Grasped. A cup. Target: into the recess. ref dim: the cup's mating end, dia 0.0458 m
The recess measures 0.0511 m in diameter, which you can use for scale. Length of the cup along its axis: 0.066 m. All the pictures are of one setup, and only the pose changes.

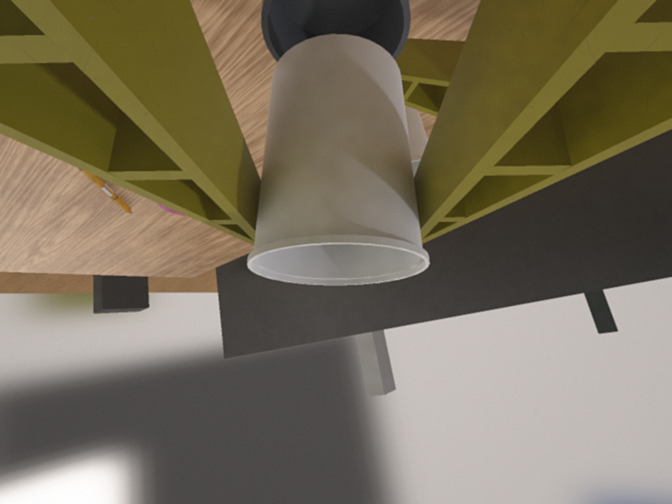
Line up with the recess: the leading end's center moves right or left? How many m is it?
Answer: 0.000 m
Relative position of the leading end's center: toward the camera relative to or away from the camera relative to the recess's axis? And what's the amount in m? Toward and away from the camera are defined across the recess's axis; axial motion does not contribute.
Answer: 0.000 m
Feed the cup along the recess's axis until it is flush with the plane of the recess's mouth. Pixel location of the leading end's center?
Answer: (335, 33)
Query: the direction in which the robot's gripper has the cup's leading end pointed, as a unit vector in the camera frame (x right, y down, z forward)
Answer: [0.00, -0.96, 0.28]
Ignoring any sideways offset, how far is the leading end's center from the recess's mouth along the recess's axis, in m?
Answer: 0.026 m

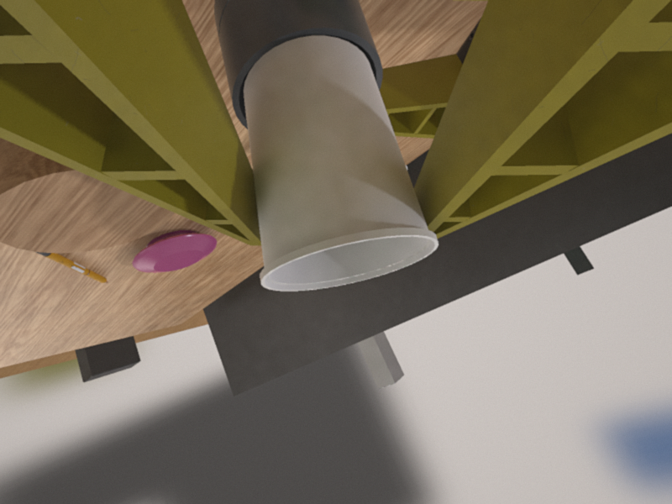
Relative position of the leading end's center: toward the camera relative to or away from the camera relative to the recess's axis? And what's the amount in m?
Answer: toward, 0.004 m
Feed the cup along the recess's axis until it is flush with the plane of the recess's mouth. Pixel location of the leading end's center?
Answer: (308, 89)
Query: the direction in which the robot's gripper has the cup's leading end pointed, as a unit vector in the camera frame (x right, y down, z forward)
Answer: [-0.21, -0.94, 0.27]
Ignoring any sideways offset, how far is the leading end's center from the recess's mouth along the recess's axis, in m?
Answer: 0.001 m

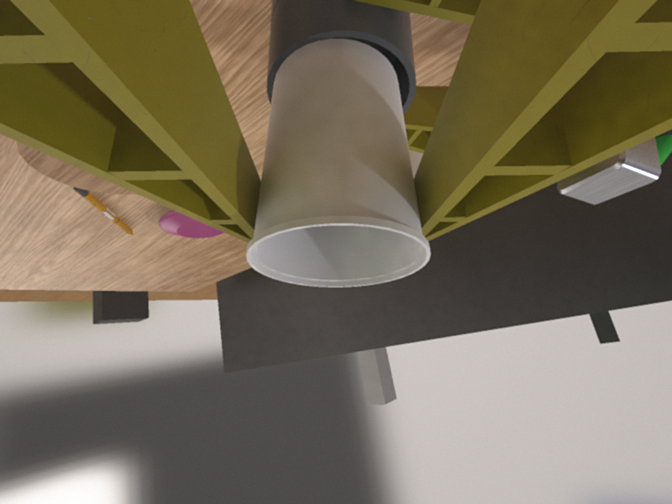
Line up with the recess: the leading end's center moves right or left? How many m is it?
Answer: right, 0.002 m
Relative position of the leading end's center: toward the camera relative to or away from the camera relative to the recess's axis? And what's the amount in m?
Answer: toward, 0.002 m
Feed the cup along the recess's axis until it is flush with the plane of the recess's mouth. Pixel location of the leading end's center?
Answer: (335, 91)
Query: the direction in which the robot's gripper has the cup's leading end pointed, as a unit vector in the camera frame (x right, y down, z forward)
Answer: [-0.01, -0.93, 0.37]
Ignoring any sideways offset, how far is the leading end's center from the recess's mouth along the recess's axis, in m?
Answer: 0.002 m

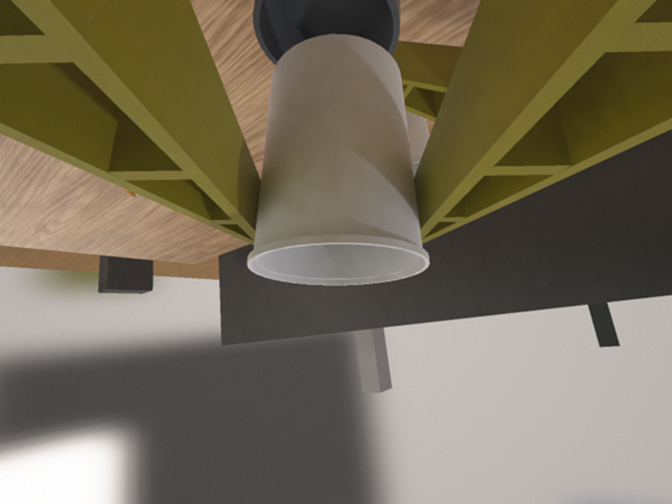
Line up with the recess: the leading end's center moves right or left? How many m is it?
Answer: left, 0.005 m
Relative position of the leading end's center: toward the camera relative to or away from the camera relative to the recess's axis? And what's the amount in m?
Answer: toward, 0.002 m
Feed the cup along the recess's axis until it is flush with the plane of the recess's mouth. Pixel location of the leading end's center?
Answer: (340, 31)
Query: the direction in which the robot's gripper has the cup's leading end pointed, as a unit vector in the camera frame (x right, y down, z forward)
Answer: [0.00, -0.96, 0.28]
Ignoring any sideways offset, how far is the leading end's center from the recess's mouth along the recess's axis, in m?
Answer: 0.027 m

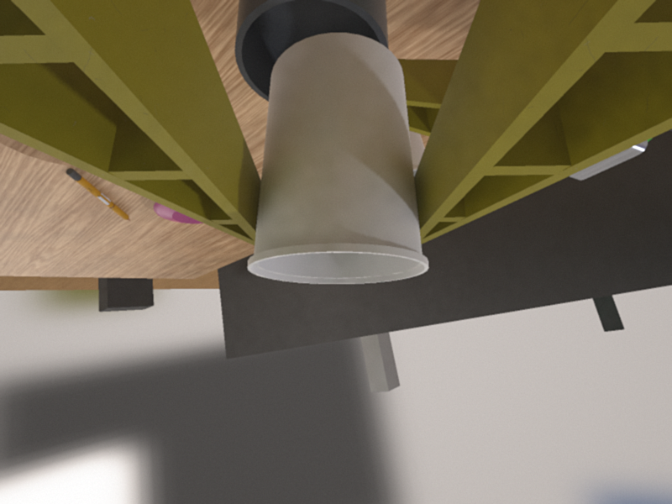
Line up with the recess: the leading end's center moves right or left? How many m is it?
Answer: left, 0.009 m
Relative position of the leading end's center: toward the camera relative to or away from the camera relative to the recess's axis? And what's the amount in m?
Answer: toward, 0.003 m
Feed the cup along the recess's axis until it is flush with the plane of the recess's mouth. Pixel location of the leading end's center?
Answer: (336, 59)
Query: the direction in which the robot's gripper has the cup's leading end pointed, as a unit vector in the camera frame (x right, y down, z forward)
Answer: [0.00, -0.97, 0.24]
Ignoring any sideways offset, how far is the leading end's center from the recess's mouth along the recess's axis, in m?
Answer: 0.012 m

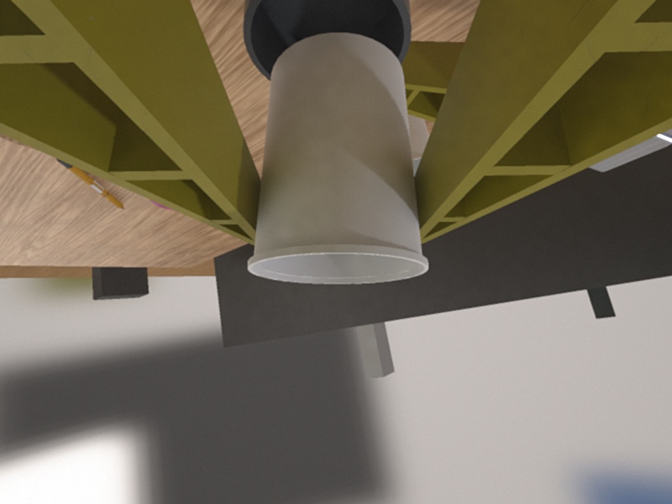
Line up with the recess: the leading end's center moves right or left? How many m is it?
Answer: left, 0.003 m
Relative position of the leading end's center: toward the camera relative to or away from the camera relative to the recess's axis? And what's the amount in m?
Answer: away, 0.007 m
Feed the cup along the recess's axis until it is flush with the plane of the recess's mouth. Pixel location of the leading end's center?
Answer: (336, 61)
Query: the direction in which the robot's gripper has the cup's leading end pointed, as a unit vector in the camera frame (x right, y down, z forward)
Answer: [0.00, -0.97, 0.23]
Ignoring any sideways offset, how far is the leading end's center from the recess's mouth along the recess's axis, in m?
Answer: 0.011 m

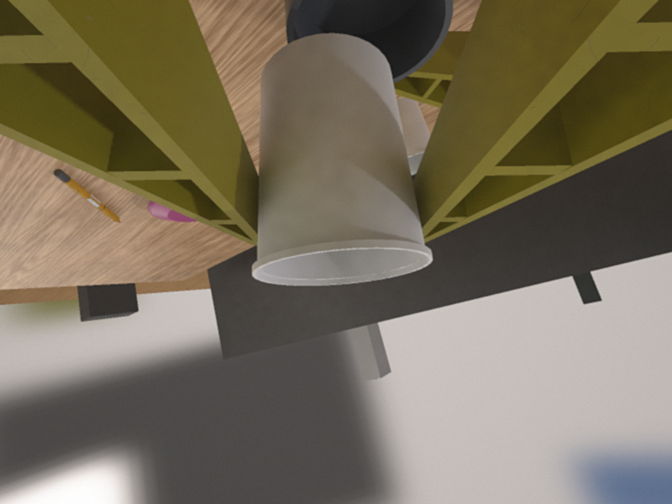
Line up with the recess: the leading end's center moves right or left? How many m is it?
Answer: right, 0.016 m
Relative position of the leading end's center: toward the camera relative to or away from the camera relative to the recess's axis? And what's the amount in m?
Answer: away, 0.006 m
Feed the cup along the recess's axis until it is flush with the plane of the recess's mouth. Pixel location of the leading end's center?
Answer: (323, 56)
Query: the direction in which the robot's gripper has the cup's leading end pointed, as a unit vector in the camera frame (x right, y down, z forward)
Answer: [-0.08, -0.97, 0.25]
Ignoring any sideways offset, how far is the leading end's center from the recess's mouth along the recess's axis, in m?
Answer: 0.014 m

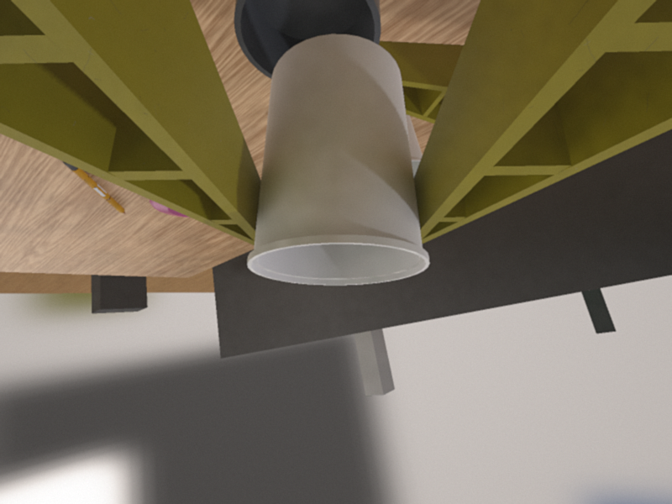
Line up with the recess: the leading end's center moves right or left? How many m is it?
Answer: left, 0.010 m
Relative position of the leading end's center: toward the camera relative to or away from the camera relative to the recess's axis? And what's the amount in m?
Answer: toward, 0.003 m
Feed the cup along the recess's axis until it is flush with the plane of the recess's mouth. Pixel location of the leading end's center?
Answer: (335, 31)
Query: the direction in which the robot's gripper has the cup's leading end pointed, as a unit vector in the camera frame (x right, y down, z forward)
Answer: [0.00, -0.96, 0.28]
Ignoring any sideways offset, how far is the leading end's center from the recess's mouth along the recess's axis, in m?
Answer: 0.027 m
